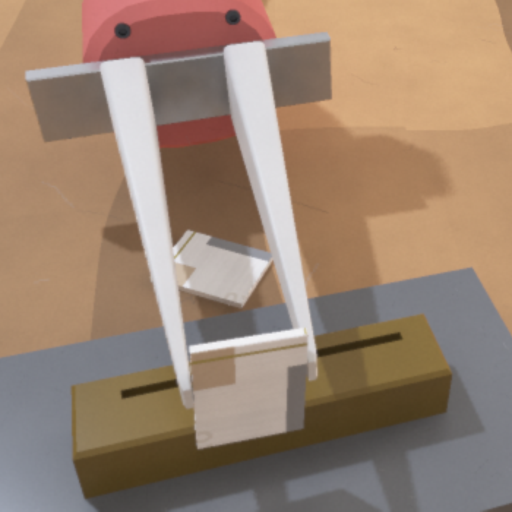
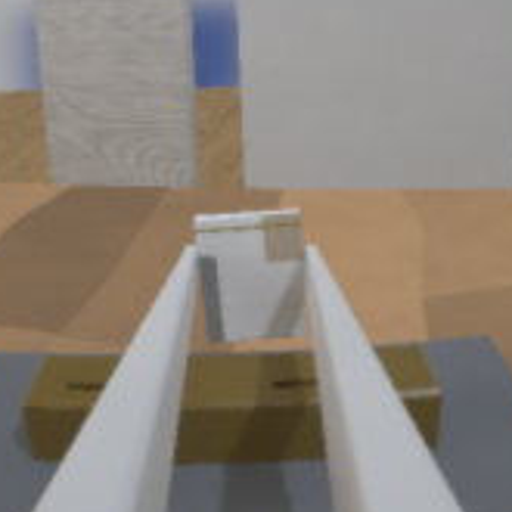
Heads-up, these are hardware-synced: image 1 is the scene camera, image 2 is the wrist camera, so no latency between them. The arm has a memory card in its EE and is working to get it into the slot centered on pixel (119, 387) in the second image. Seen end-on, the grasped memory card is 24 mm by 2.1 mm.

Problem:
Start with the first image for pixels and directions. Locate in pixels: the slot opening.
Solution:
(356, 345)

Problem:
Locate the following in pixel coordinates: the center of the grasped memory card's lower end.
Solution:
(250, 435)

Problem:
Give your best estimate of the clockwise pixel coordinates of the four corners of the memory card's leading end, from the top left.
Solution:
(196, 441), (301, 421), (303, 429), (197, 449)

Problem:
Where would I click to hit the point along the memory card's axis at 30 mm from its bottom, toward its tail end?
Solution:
(249, 346)

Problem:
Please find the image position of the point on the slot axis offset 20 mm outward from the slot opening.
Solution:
(358, 289)

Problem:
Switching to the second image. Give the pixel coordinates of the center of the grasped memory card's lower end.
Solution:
(258, 337)

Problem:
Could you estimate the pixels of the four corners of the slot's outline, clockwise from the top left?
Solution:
(66, 383), (175, 383), (174, 390), (64, 389)

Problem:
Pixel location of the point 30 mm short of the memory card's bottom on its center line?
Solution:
(247, 222)

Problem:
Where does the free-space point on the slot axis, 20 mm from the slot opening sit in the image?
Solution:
(108, 307)

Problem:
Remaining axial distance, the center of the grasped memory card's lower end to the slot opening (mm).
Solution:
0.7 mm

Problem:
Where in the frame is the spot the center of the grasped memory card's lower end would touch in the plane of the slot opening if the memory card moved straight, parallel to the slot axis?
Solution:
(258, 340)

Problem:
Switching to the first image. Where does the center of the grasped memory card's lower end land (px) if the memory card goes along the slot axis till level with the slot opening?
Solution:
(250, 437)

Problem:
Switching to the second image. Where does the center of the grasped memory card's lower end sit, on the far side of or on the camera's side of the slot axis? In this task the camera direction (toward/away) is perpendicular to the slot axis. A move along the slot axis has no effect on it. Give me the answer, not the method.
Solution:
far side

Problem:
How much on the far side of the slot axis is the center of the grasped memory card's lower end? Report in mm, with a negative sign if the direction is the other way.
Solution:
+16.2

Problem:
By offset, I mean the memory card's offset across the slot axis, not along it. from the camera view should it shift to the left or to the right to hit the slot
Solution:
to the left

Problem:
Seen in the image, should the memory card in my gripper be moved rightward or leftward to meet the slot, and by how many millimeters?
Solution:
Leftward, 32.7 mm

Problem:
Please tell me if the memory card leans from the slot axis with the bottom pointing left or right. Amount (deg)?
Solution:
right, 2 degrees

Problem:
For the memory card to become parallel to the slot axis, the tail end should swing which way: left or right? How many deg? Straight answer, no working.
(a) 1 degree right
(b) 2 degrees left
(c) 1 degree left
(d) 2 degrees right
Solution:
d

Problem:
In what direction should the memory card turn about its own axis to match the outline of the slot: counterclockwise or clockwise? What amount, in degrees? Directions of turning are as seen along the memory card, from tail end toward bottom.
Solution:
counterclockwise, 1 degree
